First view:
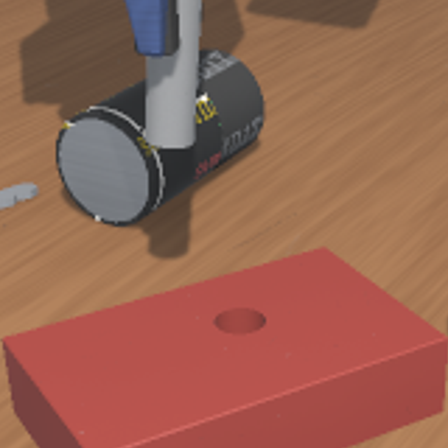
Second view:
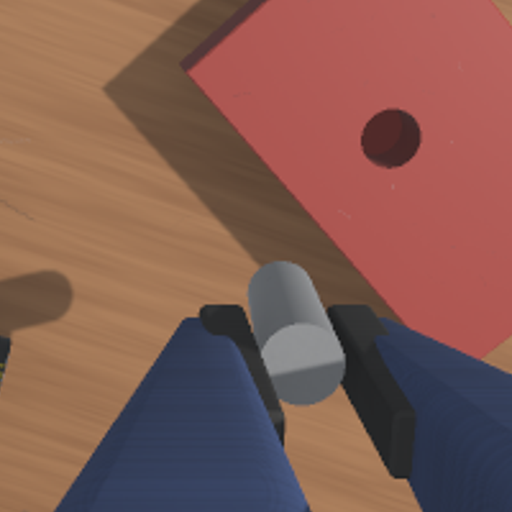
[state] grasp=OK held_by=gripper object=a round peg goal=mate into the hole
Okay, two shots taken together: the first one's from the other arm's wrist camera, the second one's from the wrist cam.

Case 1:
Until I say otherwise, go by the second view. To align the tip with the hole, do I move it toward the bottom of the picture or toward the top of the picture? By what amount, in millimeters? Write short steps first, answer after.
Tip at (280, 293), hole at (391, 138)
Gap along the axis ≈ 29.6 mm
Pushed straight in, it lands at (257, 247)
Its miss has a component of 109.1 px toward the bottom of the picture
Scale that way ≈ 5.36 px/mm
Offset = 109.1 / 5.36 = 20.4 mm
Answer: up, 20.4 mm

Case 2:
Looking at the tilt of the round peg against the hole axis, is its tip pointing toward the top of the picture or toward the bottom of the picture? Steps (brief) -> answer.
Tip at (280, 293)
30 mm back along its center line: (294, 338)
If it were straight, that would be at (312, 356)
The difference has a component of 17.3 px toward the top of the picture
At about 6.96 px/mm, that's 17.3 / 6.96 = 2.5 mm
Its back end leans asin(2.5 / 30) = 5° that way, so its tip points toward the bottom of the picture
Answer: down

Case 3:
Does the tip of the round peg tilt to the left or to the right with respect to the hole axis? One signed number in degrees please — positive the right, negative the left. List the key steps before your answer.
Tip at (280, 293)
30 mm back along its center line: (294, 338)
If it were straight, that would be at (312, 356)
The difference has a component of 19.2 px to the left
At about 7.36 px/mm, that's 19.2 / 7.36 = 2.6 mm
Its back end leans asin(2.6 / 30) = 5° that way, so its tip points to the right
Answer: 5

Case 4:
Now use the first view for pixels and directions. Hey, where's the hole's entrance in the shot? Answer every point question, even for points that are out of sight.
(240, 321)

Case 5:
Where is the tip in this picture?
(169, 140)

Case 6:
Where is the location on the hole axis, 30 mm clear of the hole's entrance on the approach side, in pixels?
(235, 190)

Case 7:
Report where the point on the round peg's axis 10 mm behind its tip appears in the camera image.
(171, 95)

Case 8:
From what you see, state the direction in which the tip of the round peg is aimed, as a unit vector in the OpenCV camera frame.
[-0.09, 0.87, 0.48]

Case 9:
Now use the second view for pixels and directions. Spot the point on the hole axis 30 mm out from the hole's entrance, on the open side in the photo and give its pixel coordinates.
(437, 168)

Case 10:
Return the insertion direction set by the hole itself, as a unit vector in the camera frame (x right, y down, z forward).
[0.00, -0.29, 0.96]

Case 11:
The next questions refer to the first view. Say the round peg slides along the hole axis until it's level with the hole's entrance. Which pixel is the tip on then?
(177, 261)

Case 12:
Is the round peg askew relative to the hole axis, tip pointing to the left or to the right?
left

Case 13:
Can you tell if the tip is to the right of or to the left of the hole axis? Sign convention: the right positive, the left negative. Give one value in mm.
-13.1
